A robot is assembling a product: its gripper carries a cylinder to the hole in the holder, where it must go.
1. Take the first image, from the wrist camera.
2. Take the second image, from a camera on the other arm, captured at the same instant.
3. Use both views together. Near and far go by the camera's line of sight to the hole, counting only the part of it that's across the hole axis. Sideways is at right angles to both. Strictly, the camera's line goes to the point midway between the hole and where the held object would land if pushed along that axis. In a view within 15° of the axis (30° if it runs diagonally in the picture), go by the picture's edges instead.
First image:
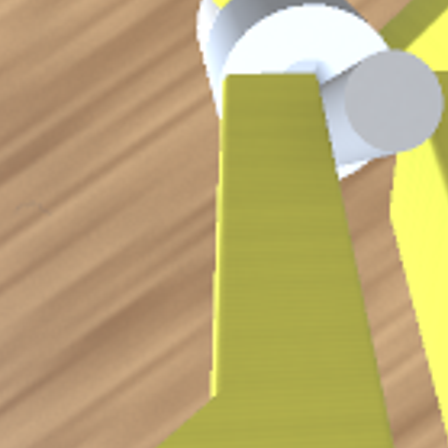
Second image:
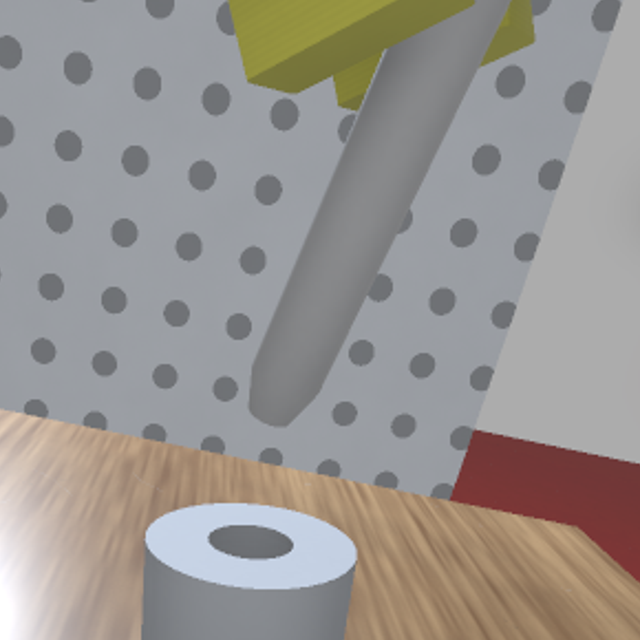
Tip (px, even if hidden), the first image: (290, 142)
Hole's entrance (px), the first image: (309, 95)
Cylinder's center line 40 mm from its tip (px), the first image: (383, 104)
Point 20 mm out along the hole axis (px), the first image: (342, 153)
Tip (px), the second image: (269, 414)
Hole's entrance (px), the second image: (250, 541)
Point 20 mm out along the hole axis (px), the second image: (271, 326)
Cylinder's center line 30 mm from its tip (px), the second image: (428, 63)
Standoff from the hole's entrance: 11 mm
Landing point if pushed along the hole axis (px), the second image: (257, 526)
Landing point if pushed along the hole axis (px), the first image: (276, 110)
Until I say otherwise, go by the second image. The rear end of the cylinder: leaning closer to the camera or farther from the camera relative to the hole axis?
Closer
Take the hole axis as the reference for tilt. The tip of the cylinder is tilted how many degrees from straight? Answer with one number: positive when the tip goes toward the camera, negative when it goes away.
-12°
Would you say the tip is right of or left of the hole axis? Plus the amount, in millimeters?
Right, 1 mm
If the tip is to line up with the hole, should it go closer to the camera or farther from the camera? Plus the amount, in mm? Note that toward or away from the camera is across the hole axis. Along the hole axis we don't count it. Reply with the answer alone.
Closer, 4 mm
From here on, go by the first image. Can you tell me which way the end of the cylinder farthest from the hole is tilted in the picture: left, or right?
Right
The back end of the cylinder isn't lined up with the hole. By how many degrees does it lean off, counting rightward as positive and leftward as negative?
+11°
